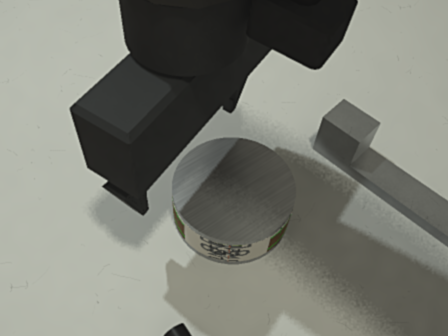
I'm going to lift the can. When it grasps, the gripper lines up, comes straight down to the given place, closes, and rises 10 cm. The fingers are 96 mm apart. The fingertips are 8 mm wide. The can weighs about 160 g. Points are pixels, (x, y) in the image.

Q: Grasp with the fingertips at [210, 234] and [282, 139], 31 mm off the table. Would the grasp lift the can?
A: No
